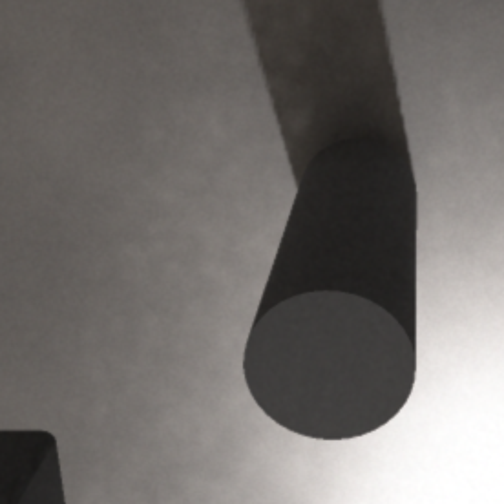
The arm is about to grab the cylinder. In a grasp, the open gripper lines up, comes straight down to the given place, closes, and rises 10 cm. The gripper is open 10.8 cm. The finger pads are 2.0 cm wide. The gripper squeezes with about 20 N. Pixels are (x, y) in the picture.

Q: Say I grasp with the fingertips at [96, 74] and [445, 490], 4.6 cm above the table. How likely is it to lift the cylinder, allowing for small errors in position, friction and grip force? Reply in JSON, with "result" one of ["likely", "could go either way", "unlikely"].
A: {"result": "likely"}
